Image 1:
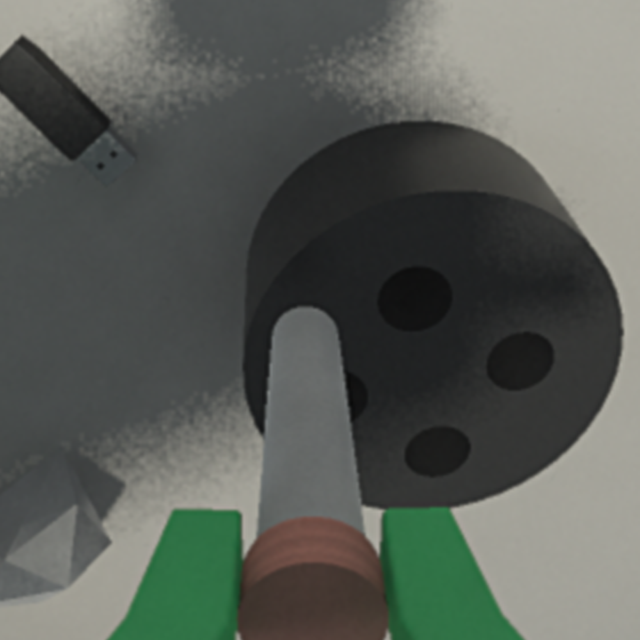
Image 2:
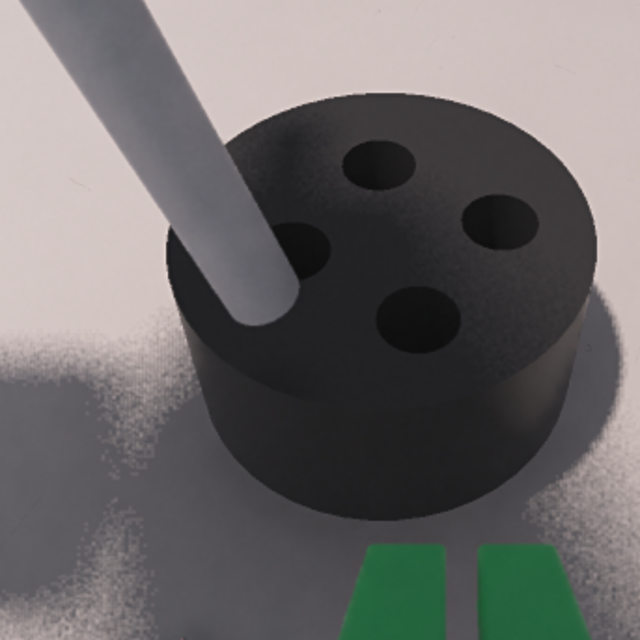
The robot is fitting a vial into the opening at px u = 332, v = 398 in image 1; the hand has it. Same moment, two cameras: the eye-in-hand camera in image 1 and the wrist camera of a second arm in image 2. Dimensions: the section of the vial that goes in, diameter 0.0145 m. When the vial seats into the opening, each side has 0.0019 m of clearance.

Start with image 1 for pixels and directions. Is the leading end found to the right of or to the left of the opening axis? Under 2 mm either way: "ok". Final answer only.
Left
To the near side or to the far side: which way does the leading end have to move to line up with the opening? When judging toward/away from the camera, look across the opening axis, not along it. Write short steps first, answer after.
Image 1: leading end at (305,336), opening at (332,398)
Image 2: leading end at (265,297), opening at (418,318)
Let g be the gap along the axis, d the offset away from image 1's camera, and s the offset to the right in image 1
s ≈ -5.1 mm
In image 1 it looks -14.3 mm out along the axis: 0.6 g + 0.8 d + 0.01 s = -14.3
In image 2 it looks -29.8 mm across the axis (right is positive): 0.99 d - 0.1 s = -29.8
Solving: g = 17.1 mm, d = -30.6 mm
=> Far side
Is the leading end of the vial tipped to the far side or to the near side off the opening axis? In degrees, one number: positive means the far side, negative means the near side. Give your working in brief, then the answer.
If it were straight, the vial would be seen about 33° from end-on
It's seen about 19° from end-on
Its rear end leans 33 - 19 = 14° to the near side, so its leading end points to the far side
=> 14
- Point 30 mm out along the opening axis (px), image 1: (341,476)
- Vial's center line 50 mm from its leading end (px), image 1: (307,432)
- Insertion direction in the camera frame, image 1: [-0.03, -0.46, 0.89]
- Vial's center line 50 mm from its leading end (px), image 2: (148,107)
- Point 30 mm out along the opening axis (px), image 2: (419,222)
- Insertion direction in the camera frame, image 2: [-0.03, 0.66, 0.75]
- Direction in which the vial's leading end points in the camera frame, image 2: [0.21, 0.61, 0.76]
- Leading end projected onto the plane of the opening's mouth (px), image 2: (274,348)
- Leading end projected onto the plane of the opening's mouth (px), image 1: (302,298)
